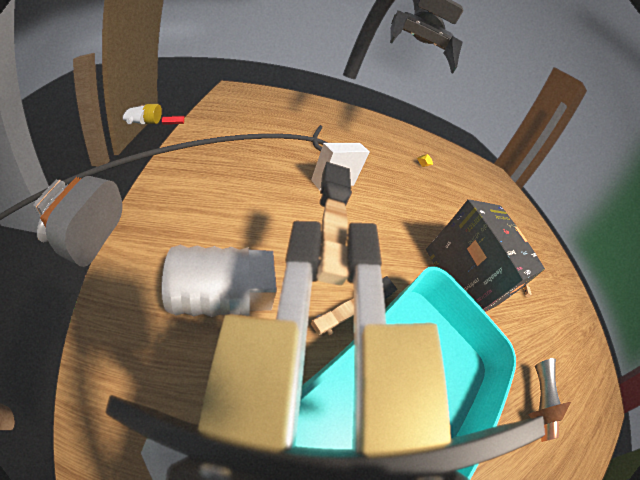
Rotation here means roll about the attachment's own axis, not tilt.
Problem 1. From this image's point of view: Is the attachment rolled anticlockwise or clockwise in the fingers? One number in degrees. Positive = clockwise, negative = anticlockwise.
17
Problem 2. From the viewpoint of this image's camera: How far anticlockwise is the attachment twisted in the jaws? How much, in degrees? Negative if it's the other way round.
-17
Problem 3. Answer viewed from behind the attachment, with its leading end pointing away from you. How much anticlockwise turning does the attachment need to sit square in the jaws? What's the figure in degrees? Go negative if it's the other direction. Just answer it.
17
